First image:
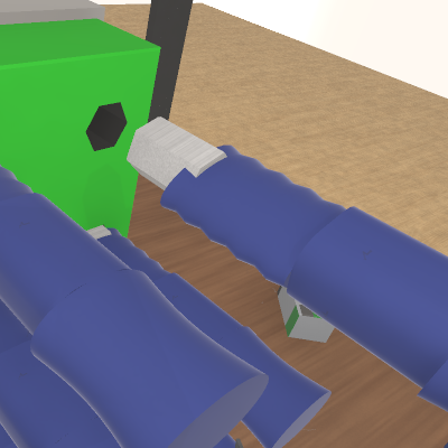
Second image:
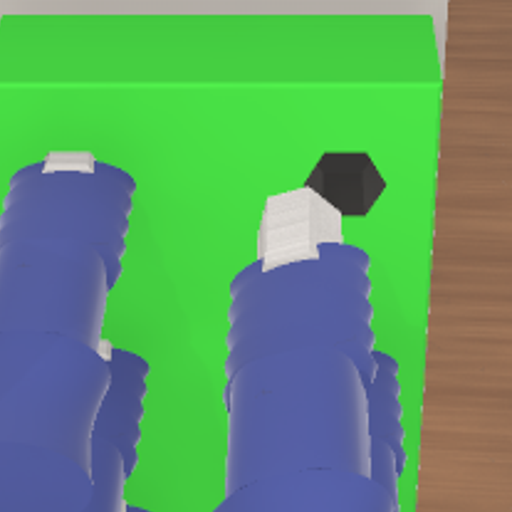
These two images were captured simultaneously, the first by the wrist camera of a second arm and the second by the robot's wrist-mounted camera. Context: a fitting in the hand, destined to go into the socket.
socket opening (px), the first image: (107, 127)
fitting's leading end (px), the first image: (148, 145)
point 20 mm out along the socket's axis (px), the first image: (165, 163)
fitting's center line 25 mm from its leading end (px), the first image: (245, 205)
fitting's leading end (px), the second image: (299, 221)
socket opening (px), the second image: (344, 185)
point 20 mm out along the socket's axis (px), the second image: (348, 255)
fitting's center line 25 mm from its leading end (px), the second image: (299, 324)
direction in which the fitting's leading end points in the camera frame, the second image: [0.00, -0.63, 0.78]
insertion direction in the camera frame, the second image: [0.00, -0.63, 0.78]
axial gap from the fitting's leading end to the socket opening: 20.6 mm
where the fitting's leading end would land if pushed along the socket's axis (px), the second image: (299, 150)
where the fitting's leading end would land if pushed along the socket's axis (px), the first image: (86, 106)
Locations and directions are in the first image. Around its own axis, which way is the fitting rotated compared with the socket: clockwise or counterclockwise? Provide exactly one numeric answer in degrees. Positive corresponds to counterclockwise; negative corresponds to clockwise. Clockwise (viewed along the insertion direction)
17
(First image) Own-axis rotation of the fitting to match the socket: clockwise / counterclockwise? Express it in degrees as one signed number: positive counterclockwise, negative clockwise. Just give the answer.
-17
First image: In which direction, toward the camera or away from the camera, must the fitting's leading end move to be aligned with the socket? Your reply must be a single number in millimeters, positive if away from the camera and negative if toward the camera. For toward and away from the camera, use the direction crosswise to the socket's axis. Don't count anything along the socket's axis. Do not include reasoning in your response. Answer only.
9.0
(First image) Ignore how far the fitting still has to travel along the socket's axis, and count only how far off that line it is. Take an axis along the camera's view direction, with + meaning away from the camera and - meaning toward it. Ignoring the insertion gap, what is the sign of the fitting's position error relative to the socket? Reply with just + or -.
-
